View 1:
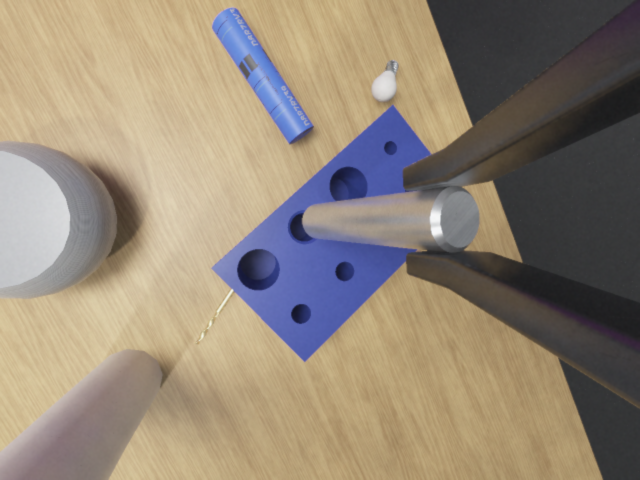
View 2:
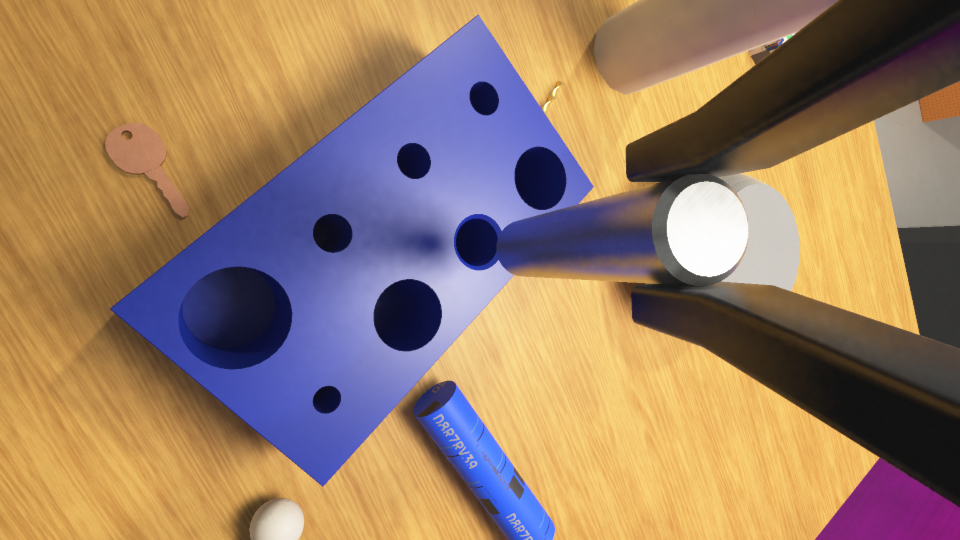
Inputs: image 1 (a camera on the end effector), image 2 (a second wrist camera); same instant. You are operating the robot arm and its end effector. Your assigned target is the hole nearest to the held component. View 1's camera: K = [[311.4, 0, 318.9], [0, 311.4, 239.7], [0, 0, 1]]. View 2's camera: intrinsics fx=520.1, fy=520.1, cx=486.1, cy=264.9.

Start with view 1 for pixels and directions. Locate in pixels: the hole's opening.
(304,227)

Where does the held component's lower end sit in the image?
(317,221)

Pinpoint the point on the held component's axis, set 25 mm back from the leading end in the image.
(335,221)

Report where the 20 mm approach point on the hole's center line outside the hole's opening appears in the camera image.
(309,226)

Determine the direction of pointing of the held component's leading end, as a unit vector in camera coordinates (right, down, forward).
[-0.43, -0.05, 0.90]

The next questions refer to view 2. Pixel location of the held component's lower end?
(521,248)

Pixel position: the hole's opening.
(479,242)

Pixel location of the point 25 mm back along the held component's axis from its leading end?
(544,246)

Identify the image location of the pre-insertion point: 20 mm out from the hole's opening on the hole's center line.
(500,241)

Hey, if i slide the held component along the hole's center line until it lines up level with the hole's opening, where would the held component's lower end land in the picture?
(475,249)

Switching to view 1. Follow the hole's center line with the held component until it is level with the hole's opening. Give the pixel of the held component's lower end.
(307,222)

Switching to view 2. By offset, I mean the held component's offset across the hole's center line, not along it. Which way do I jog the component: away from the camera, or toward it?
away

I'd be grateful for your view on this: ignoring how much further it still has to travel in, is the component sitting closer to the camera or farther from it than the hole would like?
closer

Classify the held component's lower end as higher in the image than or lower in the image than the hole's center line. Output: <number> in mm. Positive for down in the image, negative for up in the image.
3.5

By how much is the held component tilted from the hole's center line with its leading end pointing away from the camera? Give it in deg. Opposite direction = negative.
14

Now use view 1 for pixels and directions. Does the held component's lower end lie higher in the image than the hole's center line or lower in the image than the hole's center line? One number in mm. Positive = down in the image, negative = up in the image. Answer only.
-3.6

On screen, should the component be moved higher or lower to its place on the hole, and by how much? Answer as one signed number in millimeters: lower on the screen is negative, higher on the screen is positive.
-3.6 mm

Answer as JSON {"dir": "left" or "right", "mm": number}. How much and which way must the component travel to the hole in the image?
{"dir": "left", "mm": 1.9}

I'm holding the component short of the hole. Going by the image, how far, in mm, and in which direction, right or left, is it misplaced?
1.9 mm, right
